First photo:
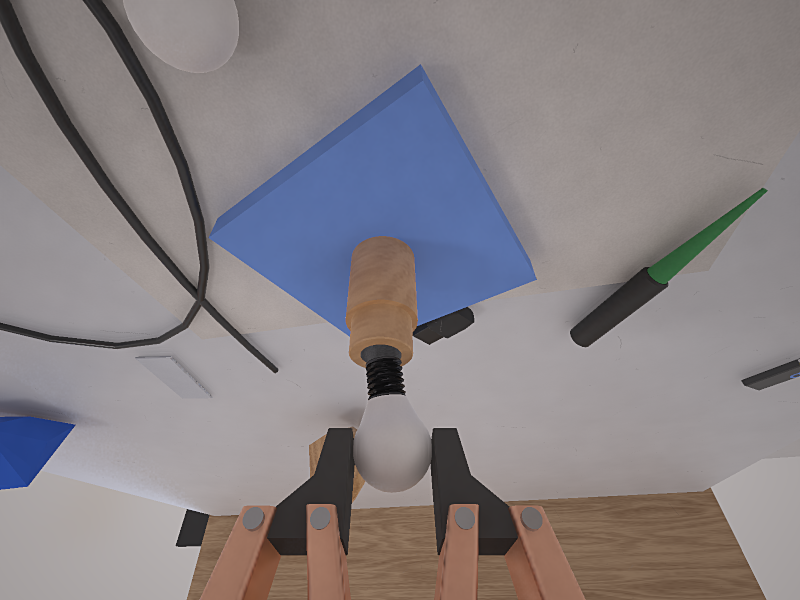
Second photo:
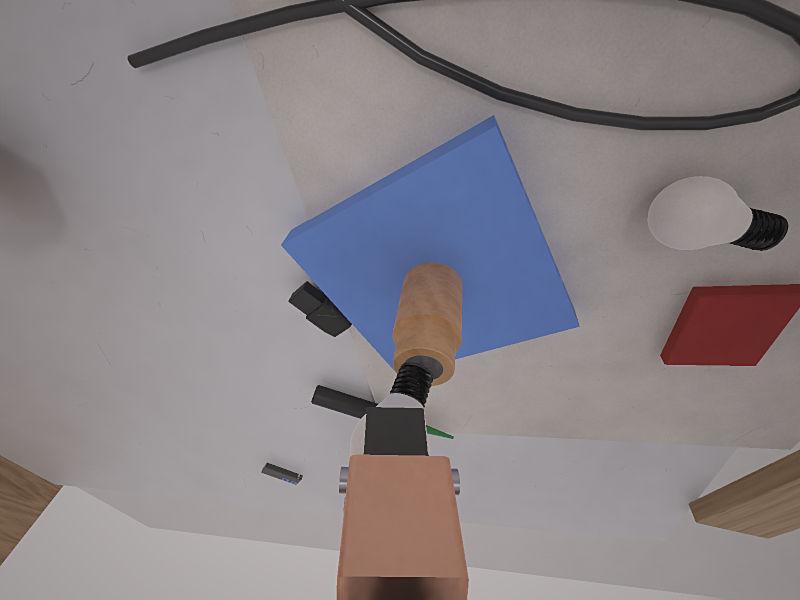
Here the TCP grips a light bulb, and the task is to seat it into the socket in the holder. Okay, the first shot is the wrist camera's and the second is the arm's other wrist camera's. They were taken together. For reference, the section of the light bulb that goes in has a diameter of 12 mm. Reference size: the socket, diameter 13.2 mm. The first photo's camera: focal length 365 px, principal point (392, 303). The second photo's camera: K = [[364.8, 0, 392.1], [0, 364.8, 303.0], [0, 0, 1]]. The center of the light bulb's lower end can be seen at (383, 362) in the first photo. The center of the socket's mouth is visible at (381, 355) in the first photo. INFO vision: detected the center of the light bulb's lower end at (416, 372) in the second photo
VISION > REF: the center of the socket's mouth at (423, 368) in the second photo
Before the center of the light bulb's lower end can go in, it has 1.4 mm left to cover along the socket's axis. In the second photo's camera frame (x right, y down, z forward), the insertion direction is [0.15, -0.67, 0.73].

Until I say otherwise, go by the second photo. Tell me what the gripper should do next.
Tilt the light bulb's tail end 11.1 degrees right and 6.4 degrees toward the camera, pivoting on its leading end. Shift the light bulb 2 mm right and 1 mm toward the camera. Then guide it straight in.
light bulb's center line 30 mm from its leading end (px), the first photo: (394, 463)
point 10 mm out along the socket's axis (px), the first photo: (380, 384)
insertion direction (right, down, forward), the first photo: [0.00, -0.78, 0.62]
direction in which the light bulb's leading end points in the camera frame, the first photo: [-0.11, -0.88, 0.46]
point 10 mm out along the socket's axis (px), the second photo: (420, 394)
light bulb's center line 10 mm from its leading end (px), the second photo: (407, 398)
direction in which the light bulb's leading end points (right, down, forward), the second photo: [0.34, -0.71, 0.62]
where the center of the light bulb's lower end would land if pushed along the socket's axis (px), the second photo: (417, 369)
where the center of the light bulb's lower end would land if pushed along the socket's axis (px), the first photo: (383, 358)

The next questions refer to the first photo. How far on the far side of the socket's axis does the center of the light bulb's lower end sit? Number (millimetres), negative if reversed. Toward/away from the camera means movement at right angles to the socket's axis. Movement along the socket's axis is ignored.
2

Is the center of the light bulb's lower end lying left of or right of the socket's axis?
right

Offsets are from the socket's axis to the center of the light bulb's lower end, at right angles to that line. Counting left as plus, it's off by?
-1 mm
